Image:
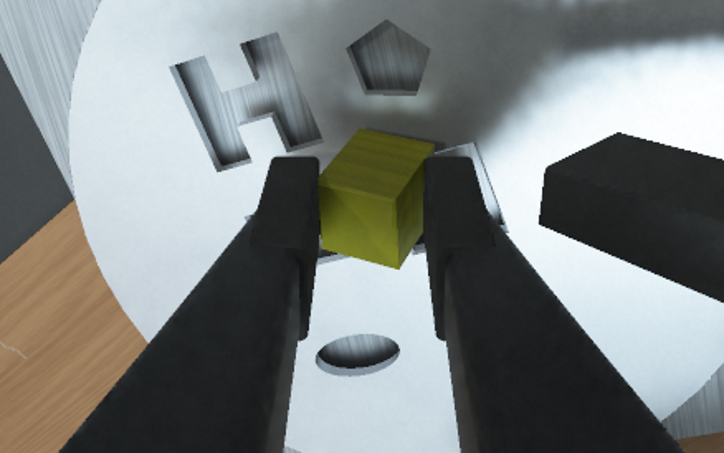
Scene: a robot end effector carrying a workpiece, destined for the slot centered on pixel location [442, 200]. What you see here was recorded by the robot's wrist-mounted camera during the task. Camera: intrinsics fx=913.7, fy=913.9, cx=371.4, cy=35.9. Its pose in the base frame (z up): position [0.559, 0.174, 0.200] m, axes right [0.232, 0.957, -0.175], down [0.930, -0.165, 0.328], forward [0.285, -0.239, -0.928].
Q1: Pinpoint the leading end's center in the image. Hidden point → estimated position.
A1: [399, 168]
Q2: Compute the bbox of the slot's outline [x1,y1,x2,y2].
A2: [380, 144, 505, 252]
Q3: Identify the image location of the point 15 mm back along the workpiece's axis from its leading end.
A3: [368, 210]
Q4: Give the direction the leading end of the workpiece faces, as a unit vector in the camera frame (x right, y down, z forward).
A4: [0.42, -0.43, 0.80]
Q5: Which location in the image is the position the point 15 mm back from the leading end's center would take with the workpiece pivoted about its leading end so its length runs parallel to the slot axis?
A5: [387, 204]
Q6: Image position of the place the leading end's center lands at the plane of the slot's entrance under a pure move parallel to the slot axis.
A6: [402, 158]
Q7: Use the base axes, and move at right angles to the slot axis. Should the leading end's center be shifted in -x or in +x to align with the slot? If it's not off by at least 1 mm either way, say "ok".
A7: +x
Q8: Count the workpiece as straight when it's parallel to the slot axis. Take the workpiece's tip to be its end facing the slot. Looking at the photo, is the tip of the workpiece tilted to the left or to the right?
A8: To the right.
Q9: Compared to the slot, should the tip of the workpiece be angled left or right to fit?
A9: Left.
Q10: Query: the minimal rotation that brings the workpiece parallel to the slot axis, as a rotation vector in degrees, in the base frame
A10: [-16, -4, 0]
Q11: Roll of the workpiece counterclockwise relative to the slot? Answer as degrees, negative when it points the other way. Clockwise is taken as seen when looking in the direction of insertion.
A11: -21
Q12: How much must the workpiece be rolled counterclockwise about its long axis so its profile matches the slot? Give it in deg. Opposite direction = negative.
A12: 21
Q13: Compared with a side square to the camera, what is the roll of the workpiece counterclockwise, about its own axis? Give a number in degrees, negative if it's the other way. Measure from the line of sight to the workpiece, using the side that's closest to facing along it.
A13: 31
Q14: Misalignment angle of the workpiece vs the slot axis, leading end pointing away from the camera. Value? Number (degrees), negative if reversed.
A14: -11
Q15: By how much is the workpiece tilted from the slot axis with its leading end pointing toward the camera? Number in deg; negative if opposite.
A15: 11
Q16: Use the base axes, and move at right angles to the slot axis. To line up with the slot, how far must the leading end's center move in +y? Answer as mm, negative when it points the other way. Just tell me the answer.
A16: 6
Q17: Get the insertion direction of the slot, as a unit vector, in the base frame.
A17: [0.00, 0.00, -1.00]
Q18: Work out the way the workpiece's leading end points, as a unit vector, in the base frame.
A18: [-0.07, 0.28, -0.96]
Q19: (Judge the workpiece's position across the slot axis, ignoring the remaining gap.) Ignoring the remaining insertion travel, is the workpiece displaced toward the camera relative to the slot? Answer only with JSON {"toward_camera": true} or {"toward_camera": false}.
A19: {"toward_camera": true}
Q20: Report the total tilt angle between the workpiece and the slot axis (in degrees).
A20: 17
